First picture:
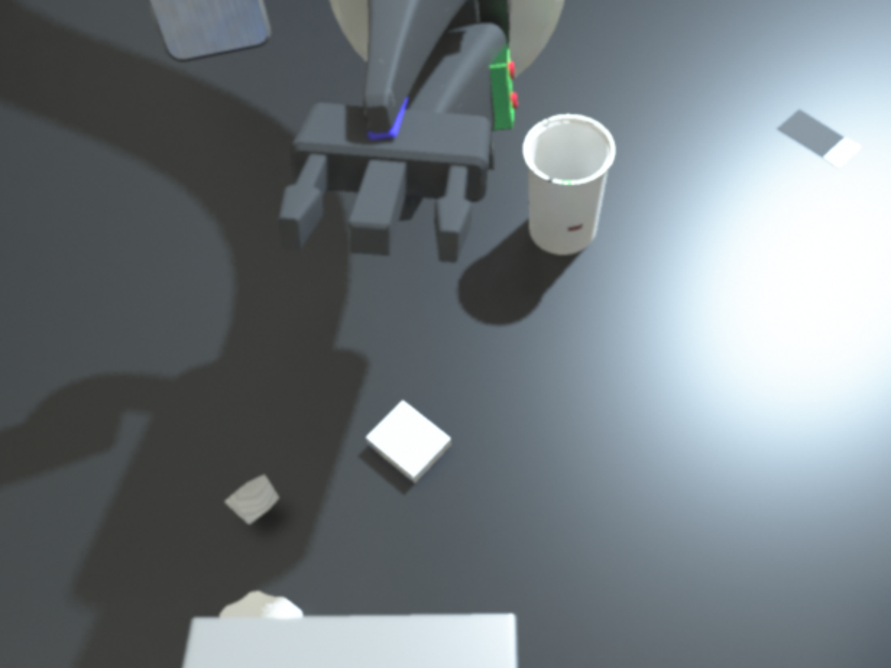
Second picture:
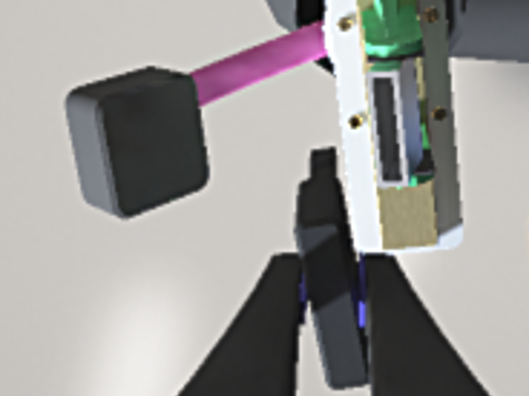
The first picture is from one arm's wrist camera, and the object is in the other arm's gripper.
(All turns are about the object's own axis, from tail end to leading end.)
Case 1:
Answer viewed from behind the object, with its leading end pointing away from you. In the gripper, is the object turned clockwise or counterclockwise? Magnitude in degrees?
counterclockwise, 10 degrees

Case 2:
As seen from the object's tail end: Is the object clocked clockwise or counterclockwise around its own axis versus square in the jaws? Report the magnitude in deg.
counterclockwise, 10 degrees
